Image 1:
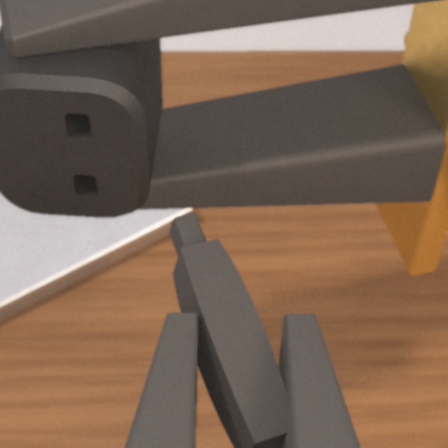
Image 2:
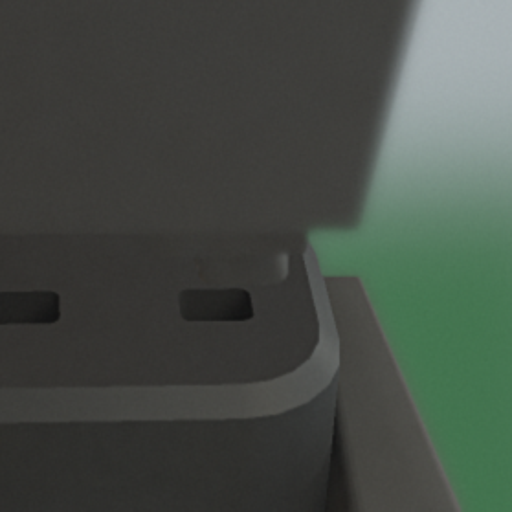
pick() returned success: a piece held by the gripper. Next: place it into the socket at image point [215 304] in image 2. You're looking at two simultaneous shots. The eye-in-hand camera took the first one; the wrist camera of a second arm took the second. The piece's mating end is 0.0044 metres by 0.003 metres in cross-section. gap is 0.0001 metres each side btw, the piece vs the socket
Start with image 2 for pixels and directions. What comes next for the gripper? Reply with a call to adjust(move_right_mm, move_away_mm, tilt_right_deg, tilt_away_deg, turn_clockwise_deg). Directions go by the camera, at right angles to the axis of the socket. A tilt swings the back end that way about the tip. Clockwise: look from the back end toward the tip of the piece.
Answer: adjust(-1.4, 15.3, 9, 26, -8)
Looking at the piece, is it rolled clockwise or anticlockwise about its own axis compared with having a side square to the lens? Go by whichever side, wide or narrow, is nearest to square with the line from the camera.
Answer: clockwise
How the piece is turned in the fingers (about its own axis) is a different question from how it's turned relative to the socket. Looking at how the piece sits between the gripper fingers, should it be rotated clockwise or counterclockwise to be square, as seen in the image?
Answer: Counterclockwise
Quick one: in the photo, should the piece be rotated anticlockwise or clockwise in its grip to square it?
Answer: It should be rotated anticlockwise in its grip.
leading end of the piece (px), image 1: (182, 222)
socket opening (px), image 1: (78, 125)
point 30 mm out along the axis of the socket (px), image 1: (33, 314)
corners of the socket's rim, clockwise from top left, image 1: (64, 112), (88, 114), (91, 138), (67, 137)
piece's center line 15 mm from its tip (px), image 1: (223, 331)
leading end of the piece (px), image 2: (244, 258)
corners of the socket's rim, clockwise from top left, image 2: (177, 289), (249, 288), (255, 320), (181, 321)
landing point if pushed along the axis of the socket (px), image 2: (230, 480)
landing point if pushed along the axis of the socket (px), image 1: (192, 136)
